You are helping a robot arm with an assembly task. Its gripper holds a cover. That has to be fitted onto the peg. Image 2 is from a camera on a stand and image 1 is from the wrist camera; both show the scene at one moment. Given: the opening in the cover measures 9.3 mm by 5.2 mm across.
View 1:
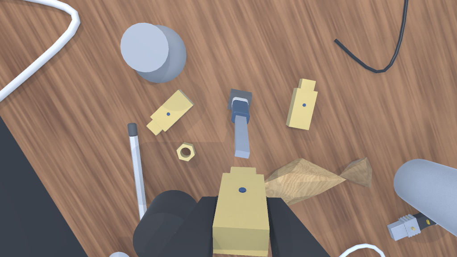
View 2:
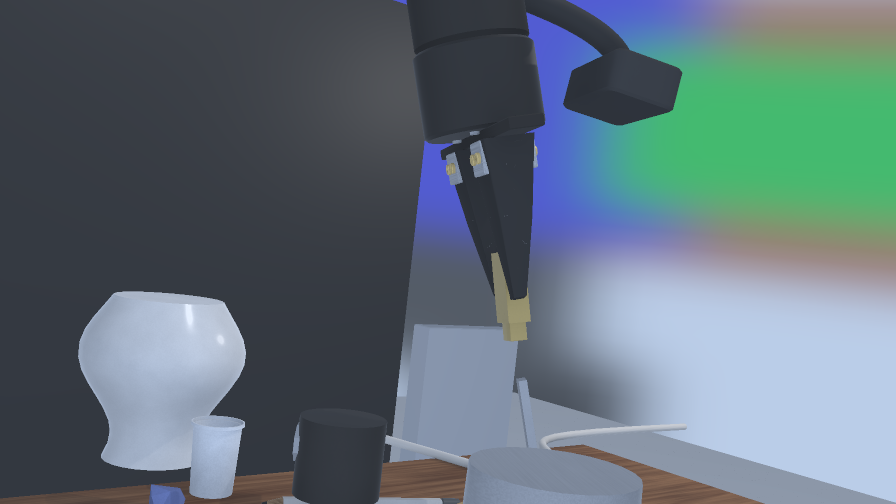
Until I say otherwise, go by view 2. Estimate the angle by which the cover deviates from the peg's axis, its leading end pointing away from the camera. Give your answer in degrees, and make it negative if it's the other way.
-4.2

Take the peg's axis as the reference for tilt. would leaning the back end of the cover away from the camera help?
no

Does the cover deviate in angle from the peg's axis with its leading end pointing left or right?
Left

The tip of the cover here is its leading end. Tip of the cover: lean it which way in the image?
Right

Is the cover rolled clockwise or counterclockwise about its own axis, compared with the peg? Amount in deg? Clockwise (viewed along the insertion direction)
10.7° counterclockwise

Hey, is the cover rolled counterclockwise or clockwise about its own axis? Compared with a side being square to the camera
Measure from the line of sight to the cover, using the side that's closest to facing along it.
Counterclockwise
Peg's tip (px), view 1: x=242, y=154
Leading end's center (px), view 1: x=243, y=174
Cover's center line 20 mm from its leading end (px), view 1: x=242, y=196
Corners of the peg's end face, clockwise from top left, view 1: x=236, y=149, x=250, y=152, x=248, y=158, x=234, y=156
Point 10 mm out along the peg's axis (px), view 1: x=242, y=163
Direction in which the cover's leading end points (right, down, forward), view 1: [0.08, -0.33, 0.94]
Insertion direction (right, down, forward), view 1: [0.02, -0.41, 0.91]
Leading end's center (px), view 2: x=515, y=340
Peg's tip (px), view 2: x=521, y=379
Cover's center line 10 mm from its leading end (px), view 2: x=513, y=321
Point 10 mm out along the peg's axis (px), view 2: x=518, y=360
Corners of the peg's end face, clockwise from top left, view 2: x=516, y=378, x=524, y=377, x=526, y=379, x=518, y=381
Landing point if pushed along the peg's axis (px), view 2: x=521, y=379
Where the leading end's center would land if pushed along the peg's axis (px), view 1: x=242, y=154
